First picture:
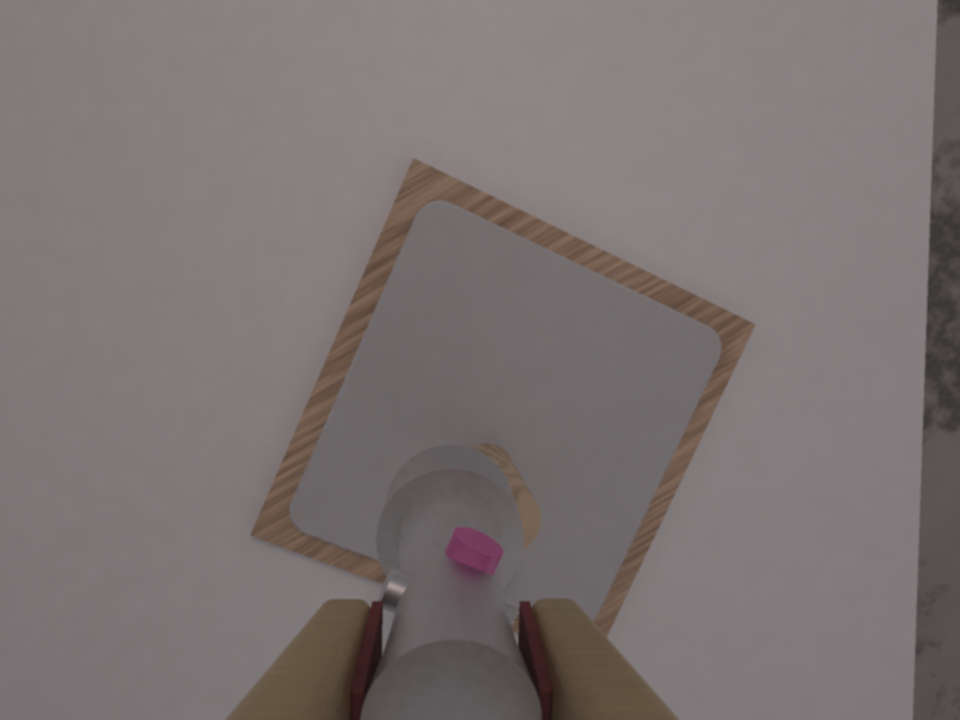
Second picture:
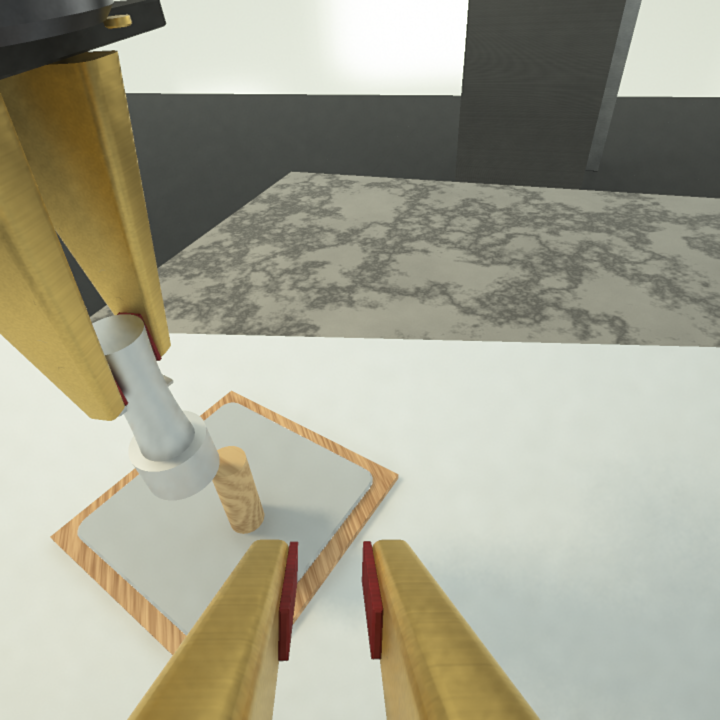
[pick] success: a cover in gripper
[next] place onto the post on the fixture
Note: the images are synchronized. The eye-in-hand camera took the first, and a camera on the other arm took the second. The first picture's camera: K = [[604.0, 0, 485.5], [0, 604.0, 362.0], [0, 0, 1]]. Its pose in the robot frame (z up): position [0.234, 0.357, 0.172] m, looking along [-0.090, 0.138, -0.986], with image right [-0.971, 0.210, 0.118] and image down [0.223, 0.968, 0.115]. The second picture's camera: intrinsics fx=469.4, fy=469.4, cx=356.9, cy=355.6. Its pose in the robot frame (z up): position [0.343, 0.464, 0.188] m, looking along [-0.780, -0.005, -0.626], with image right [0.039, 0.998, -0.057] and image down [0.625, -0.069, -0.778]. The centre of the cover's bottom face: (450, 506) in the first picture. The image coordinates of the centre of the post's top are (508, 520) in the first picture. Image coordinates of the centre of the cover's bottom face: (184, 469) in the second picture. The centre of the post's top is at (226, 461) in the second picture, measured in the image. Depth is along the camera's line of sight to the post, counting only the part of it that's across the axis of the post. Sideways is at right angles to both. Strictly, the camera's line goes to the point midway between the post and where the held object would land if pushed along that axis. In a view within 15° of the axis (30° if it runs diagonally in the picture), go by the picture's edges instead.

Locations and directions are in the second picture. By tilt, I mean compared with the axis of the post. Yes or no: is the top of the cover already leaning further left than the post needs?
yes
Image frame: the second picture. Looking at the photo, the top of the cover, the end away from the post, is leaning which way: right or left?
left
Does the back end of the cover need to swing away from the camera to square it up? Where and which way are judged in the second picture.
Yes
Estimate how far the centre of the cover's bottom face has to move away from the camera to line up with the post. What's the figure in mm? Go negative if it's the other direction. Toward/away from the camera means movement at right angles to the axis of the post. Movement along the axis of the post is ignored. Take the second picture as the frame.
+5.2
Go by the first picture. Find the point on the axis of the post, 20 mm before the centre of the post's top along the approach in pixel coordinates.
(524, 560)
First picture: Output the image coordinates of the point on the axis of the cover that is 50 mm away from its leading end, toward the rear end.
(451, 654)
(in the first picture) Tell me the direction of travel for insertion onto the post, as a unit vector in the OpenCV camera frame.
[-0.12, -0.12, 0.99]
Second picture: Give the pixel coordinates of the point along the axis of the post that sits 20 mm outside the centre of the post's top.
(213, 425)
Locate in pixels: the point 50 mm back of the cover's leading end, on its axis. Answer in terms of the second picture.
(127, 366)
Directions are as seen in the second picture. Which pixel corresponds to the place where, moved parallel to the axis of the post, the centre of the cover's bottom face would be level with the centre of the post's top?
(192, 487)
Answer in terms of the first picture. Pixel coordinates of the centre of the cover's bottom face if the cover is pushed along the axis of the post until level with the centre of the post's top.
(447, 488)
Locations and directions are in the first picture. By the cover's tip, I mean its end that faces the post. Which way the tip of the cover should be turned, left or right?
It should be turned to the left.
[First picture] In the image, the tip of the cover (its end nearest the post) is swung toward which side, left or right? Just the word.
right
